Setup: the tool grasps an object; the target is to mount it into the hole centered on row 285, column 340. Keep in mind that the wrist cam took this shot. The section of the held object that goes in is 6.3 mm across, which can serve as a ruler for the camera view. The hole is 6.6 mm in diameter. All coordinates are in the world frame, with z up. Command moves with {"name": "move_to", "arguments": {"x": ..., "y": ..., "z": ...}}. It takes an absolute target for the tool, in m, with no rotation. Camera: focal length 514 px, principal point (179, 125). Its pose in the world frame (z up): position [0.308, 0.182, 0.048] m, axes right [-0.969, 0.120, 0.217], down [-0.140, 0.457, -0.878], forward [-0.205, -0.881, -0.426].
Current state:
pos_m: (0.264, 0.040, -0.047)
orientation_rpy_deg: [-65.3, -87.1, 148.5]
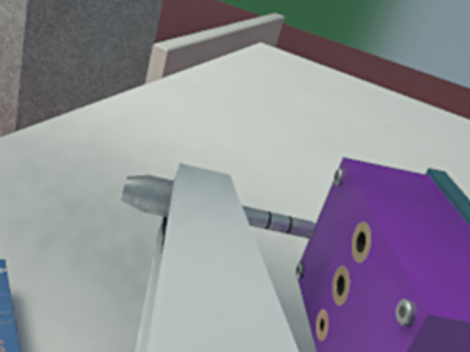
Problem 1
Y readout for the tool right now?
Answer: 0.040
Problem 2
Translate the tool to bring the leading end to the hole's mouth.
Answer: {"name": "move_to", "arguments": {"x": 0.260, "y": 0.060, "z": -0.052}}
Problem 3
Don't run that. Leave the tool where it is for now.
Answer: {"name": "move_to", "arguments": {"x": 0.264, "y": 0.040, "z": -0.047}}
